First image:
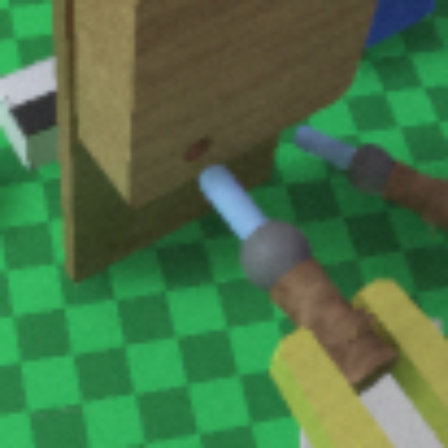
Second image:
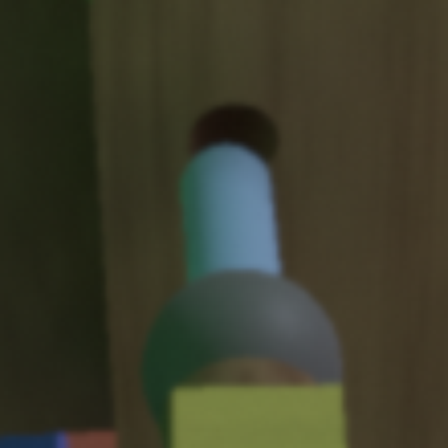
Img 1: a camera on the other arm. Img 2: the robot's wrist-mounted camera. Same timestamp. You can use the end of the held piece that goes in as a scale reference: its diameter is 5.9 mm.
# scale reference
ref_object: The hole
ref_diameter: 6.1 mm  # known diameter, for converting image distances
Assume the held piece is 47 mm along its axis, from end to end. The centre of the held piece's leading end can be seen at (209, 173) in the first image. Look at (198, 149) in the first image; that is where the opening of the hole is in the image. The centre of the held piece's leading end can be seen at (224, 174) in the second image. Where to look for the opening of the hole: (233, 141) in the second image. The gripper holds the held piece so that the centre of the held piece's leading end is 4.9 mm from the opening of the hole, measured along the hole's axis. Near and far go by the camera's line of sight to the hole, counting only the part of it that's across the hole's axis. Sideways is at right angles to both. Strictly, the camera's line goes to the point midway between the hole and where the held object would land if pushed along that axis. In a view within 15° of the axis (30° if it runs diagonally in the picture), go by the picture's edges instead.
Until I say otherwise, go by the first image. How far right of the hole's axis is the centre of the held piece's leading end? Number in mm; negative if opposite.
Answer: -1.1

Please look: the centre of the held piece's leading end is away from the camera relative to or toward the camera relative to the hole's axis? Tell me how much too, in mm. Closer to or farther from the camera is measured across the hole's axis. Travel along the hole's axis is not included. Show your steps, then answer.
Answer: The first image: tip at (209, 173), hole at (198, 149)
The second image: tip at (224, 174), hole at (233, 141)
Let g be the gap along the axis, d the offset away from the first image's camera, and s the offset to the right in the first image
s ≈ -1.1 mm
In the first image it looks 4.6 mm out along the axis: 0.9 g + 0.44 d = 4.6
In the second image it looks -0.8 mm across the axis (right is positive): -0.93 d + 0.37 s = -0.8
Solving: g = 4.9 mm, d = 0.4 mm
Answer: Away, 0.4 mm

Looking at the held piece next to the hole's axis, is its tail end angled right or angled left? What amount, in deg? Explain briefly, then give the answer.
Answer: Tip at (209, 173)
30 mm back along its center line: (310, 299)
If it were straight, that would be at (310, 299)
The difference has a component of 0.0 px right
At about 5.93 px/mm, that's 0.0 / 5.93 = 0.0 mm
Its tail end leans asin(0.0 / 30) = 0° that way
Answer: 0 degrees
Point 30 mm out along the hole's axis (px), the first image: (297, 273)
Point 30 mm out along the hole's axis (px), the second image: (260, 432)
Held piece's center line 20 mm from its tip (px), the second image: (241, 368)
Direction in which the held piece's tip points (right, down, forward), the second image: [-0.06, -0.71, 0.70]
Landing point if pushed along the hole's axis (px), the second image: (220, 131)
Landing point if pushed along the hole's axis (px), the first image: (194, 154)
